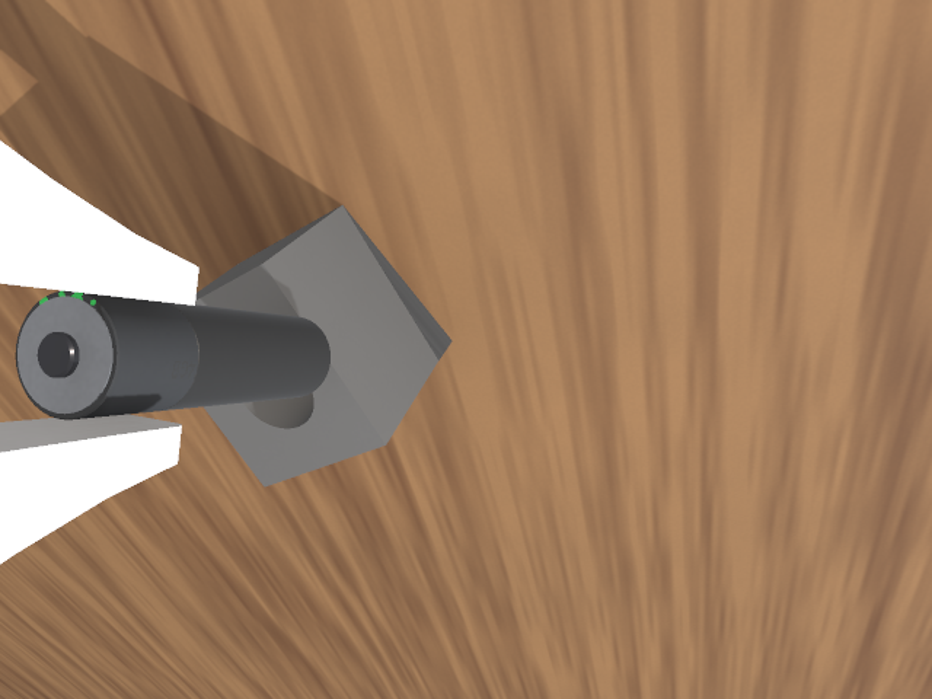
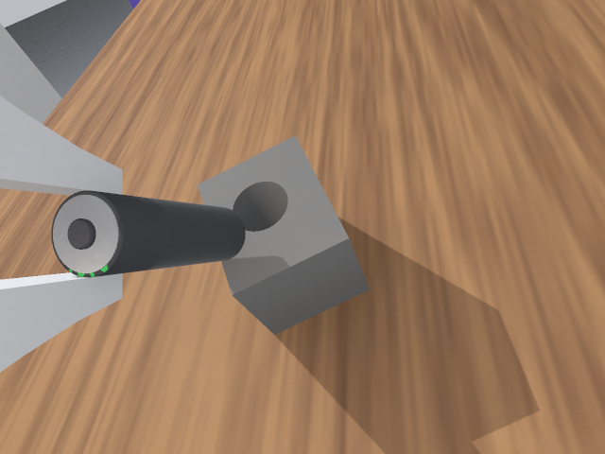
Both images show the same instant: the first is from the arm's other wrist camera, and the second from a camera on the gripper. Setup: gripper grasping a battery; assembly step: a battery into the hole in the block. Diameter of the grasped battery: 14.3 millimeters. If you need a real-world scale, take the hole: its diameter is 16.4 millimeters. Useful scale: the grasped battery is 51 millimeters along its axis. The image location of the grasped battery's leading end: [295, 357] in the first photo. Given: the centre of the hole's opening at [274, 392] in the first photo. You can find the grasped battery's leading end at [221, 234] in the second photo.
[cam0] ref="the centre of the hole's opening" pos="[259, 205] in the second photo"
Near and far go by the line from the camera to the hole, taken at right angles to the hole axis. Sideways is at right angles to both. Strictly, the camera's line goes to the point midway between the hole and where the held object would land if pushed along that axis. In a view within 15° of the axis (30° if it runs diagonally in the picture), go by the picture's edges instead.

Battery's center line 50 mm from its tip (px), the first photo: [63, 355]
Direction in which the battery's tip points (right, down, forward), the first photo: [0.28, 0.00, 0.96]
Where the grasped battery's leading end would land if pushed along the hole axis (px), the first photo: [303, 348]
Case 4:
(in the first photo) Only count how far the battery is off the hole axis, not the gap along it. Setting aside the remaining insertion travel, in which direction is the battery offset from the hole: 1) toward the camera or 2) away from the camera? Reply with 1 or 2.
1
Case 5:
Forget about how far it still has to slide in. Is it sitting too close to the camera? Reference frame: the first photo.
Yes
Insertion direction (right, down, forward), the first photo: [0.28, -0.48, 0.83]
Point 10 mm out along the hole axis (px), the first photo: [247, 422]
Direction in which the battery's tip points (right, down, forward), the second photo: [0.28, 0.00, 0.96]
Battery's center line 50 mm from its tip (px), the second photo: [84, 234]
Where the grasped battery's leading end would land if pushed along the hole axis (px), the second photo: [226, 239]
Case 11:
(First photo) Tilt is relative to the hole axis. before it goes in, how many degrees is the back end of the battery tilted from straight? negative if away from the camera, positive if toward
+21°
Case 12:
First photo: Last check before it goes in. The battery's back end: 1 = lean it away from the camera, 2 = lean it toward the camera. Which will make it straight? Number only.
1
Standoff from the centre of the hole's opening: 3 mm
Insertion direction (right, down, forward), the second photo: [0.28, 0.48, 0.83]
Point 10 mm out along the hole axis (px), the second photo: [246, 185]
